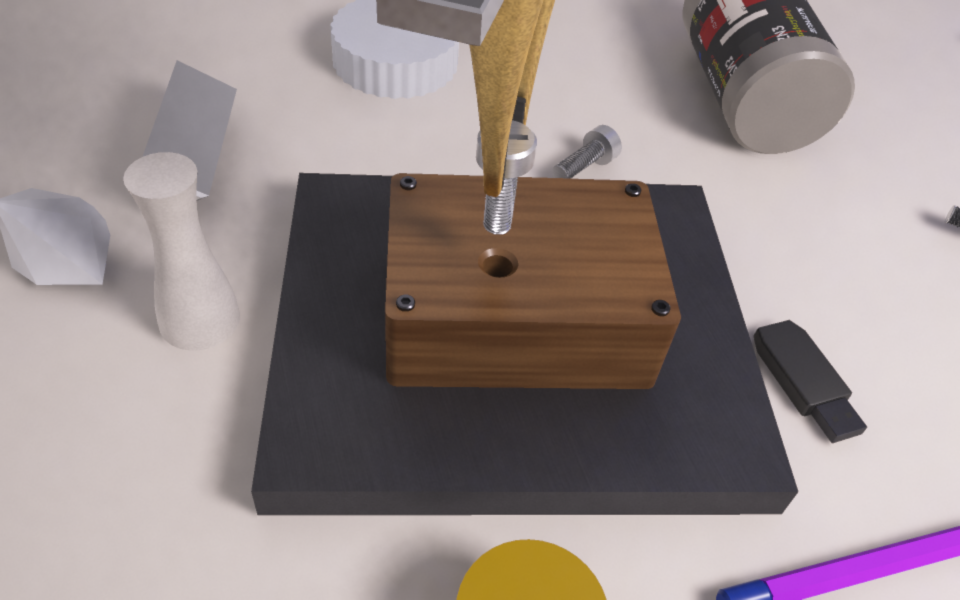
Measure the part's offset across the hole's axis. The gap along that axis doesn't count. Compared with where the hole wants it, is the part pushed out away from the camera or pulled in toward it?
Pushed out

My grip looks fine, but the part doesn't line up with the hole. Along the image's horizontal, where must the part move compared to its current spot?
To the right of it.

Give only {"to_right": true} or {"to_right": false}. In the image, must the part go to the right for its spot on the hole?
{"to_right": true}
